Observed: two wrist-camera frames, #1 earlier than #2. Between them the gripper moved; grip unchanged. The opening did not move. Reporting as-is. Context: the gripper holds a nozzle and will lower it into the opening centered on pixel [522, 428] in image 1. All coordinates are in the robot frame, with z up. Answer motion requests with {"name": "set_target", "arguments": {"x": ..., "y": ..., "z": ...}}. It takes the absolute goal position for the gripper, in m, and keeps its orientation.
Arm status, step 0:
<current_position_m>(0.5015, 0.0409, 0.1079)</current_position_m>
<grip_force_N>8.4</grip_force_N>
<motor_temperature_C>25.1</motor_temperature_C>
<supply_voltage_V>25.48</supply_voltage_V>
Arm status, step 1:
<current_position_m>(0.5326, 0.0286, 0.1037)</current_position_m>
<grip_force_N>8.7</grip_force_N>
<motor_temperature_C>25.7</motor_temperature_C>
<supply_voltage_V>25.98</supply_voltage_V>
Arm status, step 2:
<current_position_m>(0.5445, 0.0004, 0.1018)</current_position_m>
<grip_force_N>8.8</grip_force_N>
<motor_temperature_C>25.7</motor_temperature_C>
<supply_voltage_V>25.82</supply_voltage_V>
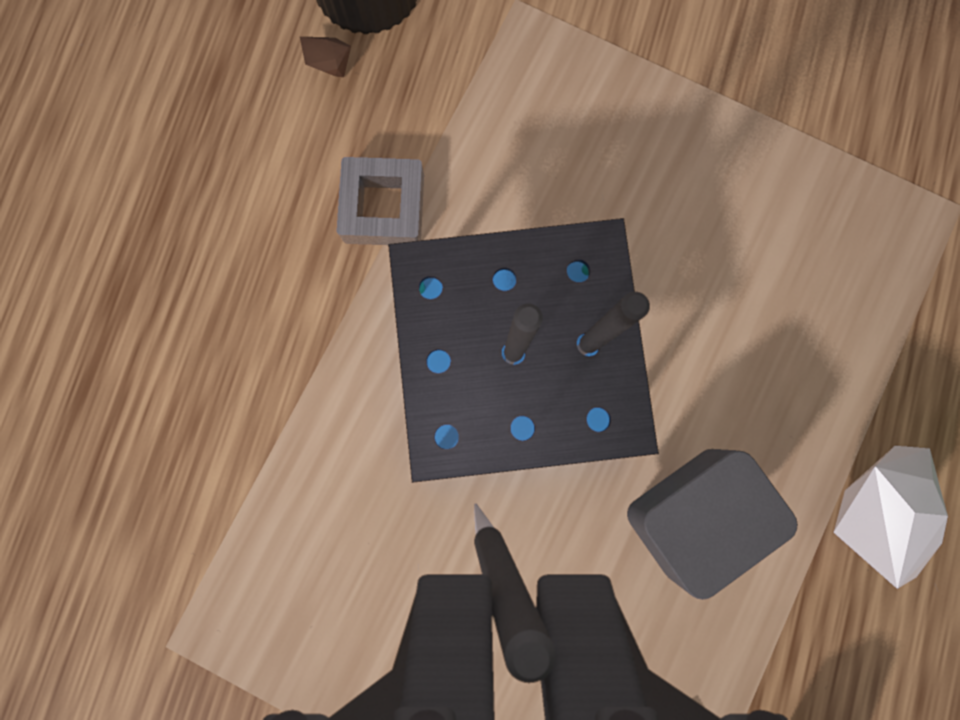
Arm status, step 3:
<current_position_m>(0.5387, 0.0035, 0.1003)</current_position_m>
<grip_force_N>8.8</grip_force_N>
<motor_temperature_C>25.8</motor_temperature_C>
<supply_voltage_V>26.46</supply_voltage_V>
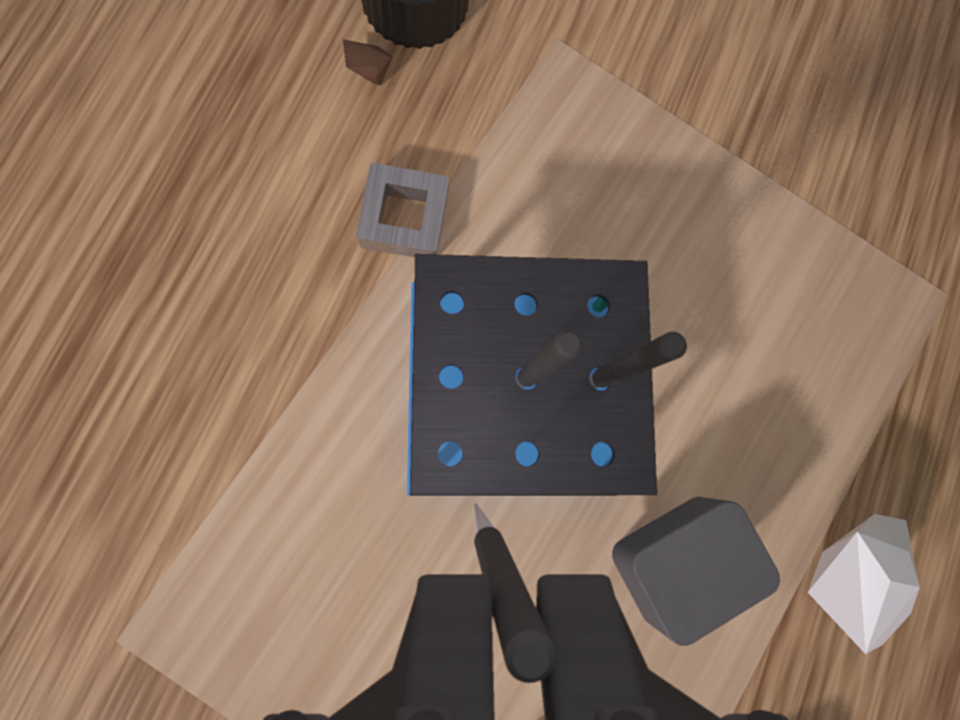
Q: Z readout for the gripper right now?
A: 0.1003

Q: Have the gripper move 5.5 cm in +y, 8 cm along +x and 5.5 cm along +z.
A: {"name": "set_target", "arguments": {"x": 0.6187, "y": 0.0585, "z": 0.1553}}

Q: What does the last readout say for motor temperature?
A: 25.8 C
